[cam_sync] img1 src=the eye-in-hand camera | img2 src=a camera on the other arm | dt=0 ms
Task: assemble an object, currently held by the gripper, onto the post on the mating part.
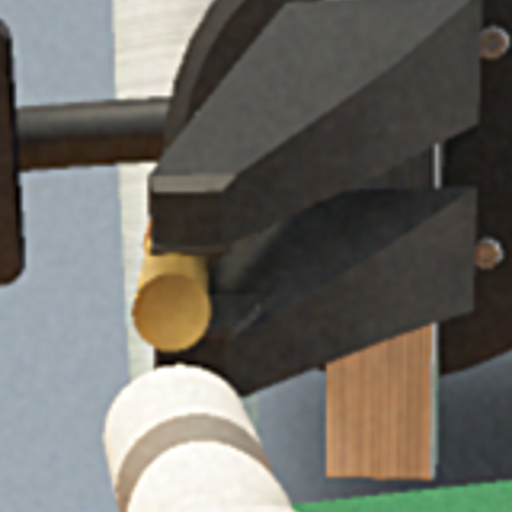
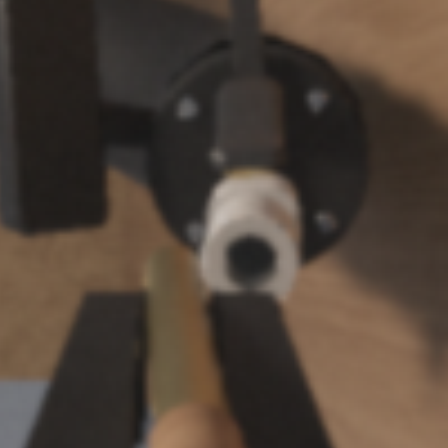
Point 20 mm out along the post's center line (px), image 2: (168, 235)
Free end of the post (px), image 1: (170, 312)
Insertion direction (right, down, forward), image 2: [0.04, 0.10, -0.99]
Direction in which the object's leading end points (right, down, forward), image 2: [-0.07, -0.01, -1.00]
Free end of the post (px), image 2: (173, 270)
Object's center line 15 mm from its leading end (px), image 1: (193, 488)
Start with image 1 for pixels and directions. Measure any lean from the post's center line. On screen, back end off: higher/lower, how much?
Lower, 6°
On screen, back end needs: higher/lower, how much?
Higher, 6°
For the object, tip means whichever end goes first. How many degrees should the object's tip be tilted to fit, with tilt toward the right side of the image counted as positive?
7°
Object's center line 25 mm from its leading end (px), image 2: (252, 238)
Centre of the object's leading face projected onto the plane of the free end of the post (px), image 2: (253, 271)
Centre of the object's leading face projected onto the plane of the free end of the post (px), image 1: (176, 425)
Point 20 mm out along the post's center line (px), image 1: (167, 345)
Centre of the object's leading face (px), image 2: (250, 262)
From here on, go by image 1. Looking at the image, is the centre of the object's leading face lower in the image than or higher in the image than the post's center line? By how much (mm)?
11 mm lower
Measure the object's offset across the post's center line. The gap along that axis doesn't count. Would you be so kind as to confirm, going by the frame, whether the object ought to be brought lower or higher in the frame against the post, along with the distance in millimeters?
Higher, 11 mm
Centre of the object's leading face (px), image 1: (175, 435)
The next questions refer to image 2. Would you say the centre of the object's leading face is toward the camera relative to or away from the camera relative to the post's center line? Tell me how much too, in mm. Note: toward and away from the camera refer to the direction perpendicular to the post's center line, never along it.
3 mm away
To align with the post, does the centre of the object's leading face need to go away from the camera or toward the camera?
Toward
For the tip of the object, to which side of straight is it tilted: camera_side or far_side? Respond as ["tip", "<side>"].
["tip", "camera_side"]
